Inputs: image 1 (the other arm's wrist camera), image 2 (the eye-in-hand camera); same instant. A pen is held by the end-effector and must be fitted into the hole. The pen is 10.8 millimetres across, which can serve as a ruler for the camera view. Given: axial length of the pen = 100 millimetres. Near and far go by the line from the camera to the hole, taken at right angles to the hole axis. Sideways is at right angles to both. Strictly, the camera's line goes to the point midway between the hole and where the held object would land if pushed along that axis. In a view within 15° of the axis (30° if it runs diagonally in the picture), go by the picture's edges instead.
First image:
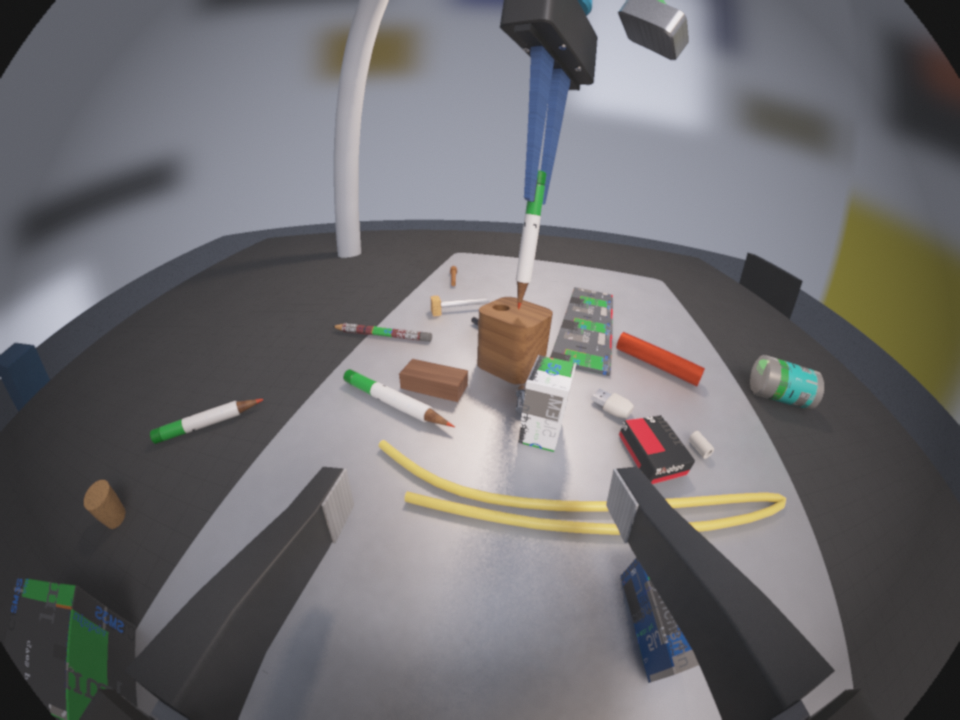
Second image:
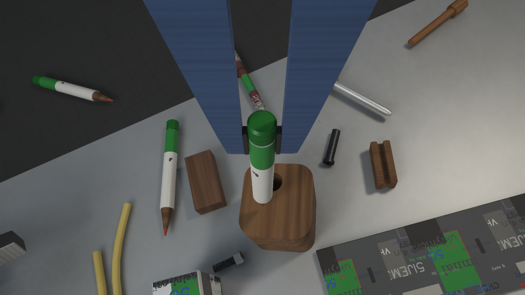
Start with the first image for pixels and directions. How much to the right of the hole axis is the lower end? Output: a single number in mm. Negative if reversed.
12.9
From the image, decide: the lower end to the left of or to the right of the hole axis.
Right
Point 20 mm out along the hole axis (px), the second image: [266, 169]
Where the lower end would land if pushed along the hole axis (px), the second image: [264, 207]
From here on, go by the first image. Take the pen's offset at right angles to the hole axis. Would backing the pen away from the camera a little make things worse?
No
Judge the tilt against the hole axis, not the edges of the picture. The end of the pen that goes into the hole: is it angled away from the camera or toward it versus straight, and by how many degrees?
Toward the camera, 9°
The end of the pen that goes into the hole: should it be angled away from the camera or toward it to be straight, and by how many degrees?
Away from the camera, 9°
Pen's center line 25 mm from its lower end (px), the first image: [523, 275]
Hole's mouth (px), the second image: [271, 181]
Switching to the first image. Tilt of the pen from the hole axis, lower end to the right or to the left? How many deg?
4 degrees left
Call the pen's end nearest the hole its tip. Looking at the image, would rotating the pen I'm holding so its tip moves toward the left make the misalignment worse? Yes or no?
Yes
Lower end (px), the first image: [518, 309]
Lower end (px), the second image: [262, 205]
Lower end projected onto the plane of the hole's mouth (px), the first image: [517, 315]
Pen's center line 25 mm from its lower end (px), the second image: [262, 191]
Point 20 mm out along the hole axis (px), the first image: [502, 282]
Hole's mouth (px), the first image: [501, 307]
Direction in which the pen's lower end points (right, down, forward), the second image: [0.00, 0.44, 0.90]
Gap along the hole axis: 5.0 mm
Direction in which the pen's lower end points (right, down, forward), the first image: [-0.12, 0.91, 0.39]
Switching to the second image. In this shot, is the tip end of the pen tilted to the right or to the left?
It's tilted to the left.
